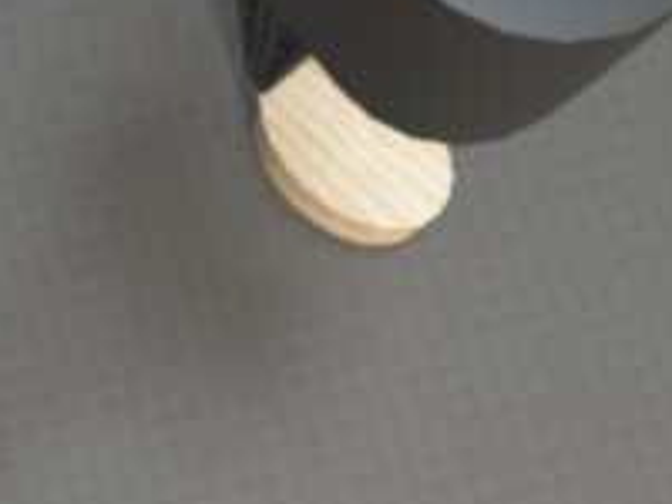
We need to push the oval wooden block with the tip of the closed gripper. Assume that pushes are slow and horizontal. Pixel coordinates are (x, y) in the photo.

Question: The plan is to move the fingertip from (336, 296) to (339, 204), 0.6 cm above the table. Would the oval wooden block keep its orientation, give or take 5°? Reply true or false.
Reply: true
